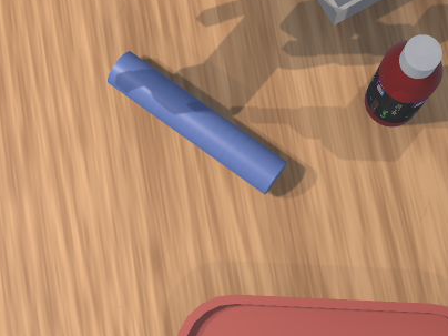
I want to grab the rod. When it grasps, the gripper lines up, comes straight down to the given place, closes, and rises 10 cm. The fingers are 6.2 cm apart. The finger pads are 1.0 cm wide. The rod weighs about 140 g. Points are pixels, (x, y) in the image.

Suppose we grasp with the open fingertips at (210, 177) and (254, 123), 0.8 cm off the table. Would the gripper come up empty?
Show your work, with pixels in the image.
Way in: clear.
The fingers overlap it by 2.7 cm from their tips.
Width at the pads: 3.4 cm
Once gripped, the pads press on it head-on.
Weight: about 140 g
Center of mass: (196, 122), 3.9 cm horizontally from the middle of where it's gripped
The pads can hold that.
Answer: No
